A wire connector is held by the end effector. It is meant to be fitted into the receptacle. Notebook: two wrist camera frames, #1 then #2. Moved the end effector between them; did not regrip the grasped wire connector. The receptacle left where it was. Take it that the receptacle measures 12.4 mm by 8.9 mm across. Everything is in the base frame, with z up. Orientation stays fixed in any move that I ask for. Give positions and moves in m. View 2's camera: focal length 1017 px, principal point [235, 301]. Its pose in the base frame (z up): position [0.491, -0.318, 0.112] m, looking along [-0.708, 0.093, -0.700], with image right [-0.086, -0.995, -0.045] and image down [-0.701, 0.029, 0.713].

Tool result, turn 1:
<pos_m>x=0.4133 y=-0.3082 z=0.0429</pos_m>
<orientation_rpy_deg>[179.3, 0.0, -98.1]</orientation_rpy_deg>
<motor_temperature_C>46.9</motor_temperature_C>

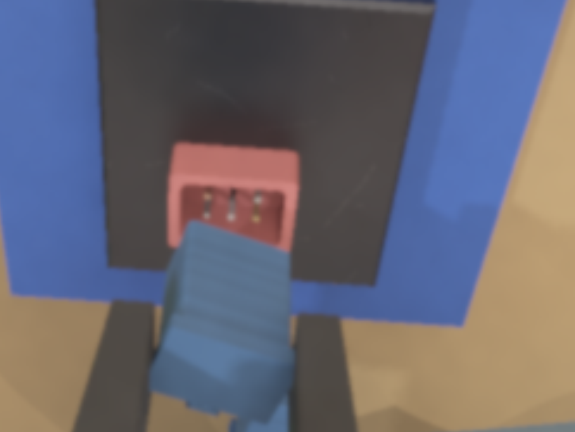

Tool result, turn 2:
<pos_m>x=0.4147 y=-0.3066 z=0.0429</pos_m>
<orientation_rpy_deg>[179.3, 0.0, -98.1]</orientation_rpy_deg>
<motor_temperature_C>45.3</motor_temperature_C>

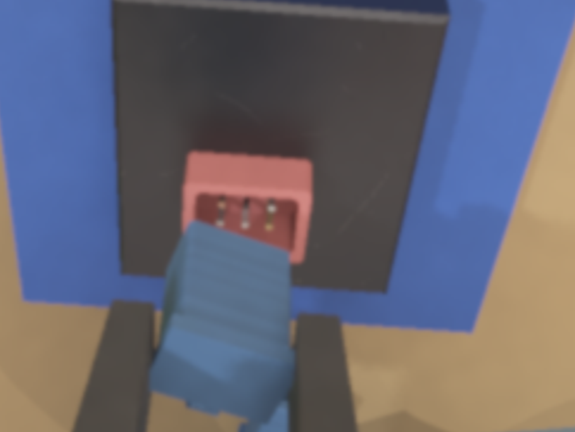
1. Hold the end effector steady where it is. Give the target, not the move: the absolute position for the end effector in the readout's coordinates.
x=0.4147 y=-0.3066 z=0.0429
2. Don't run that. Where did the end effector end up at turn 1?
x=0.4133 y=-0.3082 z=0.0429
